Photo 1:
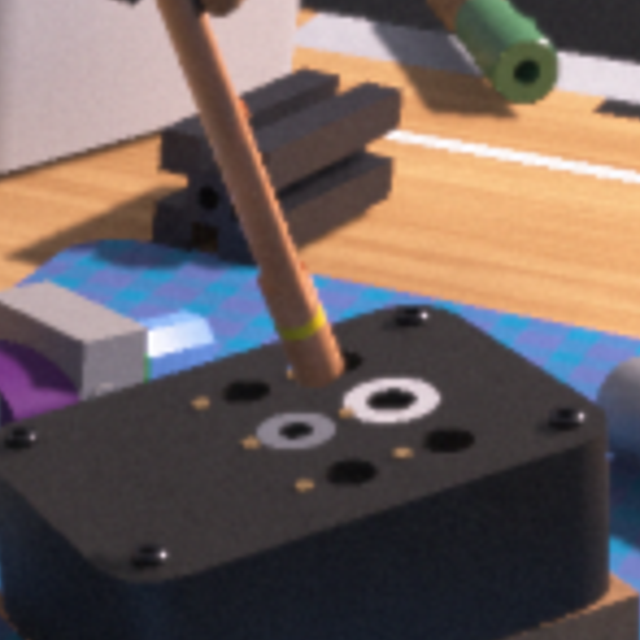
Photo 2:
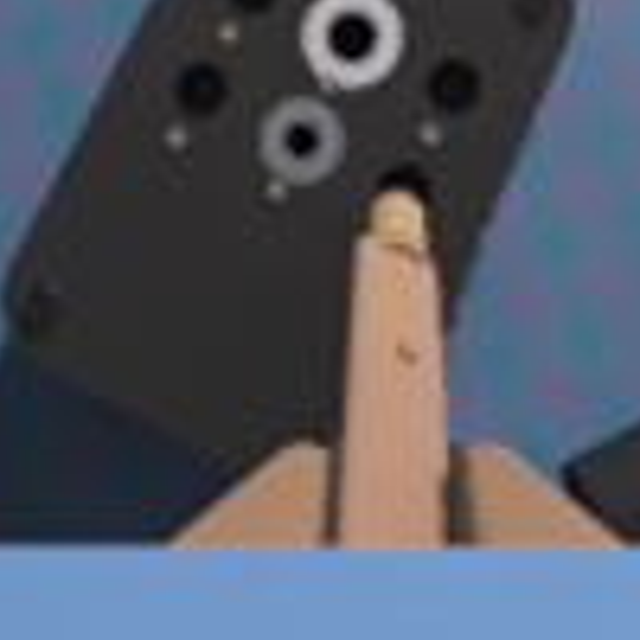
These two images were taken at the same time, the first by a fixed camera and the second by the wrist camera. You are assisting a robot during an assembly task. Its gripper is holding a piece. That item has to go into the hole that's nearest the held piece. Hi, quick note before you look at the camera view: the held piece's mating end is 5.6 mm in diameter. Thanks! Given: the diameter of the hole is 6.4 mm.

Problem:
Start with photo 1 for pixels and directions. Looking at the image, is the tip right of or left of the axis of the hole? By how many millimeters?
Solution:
Left, 2.7 mm

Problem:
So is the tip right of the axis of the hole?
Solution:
No

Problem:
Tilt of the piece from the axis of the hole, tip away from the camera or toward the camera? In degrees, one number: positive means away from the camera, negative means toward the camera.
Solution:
17

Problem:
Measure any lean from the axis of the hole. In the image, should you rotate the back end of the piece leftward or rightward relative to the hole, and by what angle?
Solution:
Rightward, 12°

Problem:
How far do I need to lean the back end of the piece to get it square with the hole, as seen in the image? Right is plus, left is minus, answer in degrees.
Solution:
12°

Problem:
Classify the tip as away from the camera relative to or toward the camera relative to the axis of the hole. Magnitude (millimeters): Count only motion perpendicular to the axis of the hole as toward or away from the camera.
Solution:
Toward, 2.3 mm
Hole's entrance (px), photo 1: (350, 472)
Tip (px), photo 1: (318, 371)
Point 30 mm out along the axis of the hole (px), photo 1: (333, 230)
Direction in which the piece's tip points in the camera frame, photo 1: [0.34, 0.63, 0.69]
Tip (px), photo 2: (396, 219)
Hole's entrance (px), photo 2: (404, 191)
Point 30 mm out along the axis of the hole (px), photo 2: (404, 175)
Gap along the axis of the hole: 14.3 mm
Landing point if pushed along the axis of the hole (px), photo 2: (397, 223)
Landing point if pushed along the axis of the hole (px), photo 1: (326, 483)
